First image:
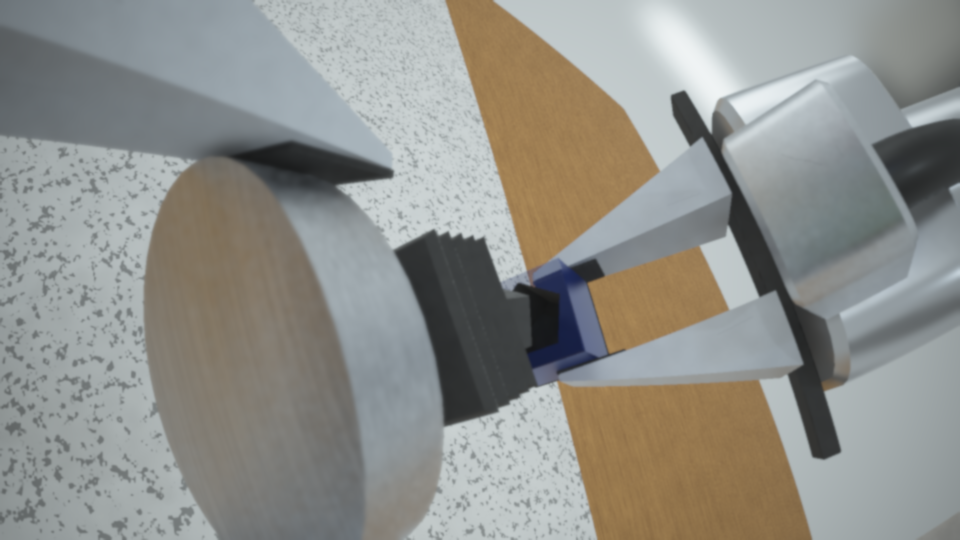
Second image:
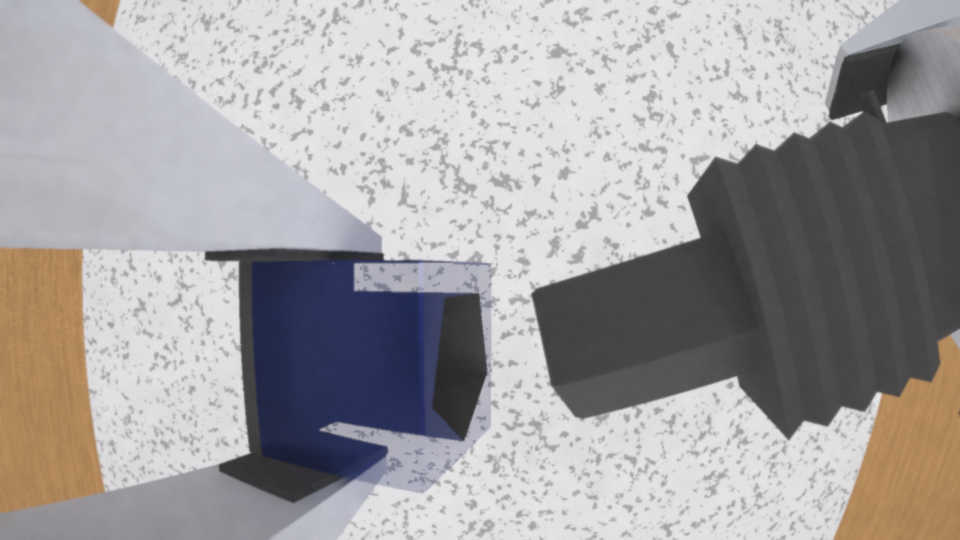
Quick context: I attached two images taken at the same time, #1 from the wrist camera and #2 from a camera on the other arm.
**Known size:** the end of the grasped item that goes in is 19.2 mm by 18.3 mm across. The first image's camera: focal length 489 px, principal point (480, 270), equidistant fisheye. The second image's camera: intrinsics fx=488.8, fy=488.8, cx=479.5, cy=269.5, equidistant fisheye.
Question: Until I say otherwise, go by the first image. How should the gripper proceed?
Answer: Tilt the grasped item's rear end 13° up in the image and 11° away from the camera, pivoting on its tip. Shift the grasped item 3.3 mm up in the image and 0.7 mm towards the camera. Then slide it straight in.
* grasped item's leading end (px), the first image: (500, 321)
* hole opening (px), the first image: (527, 319)
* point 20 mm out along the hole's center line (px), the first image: (492, 302)
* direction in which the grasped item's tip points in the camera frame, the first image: [0.42, 0.00, 0.91]
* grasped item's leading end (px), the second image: (555, 348)
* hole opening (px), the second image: (463, 362)
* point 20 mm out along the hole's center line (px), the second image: (617, 369)
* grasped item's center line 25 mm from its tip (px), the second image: (740, 293)
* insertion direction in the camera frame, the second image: [-0.95, 0.00, 0.31]
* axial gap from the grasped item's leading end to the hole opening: 11.8 mm
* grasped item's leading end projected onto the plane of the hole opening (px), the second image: (470, 344)
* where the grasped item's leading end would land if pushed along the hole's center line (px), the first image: (520, 329)
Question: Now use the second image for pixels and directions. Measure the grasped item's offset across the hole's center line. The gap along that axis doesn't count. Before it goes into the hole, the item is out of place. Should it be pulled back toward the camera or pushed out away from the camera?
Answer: Pulled back
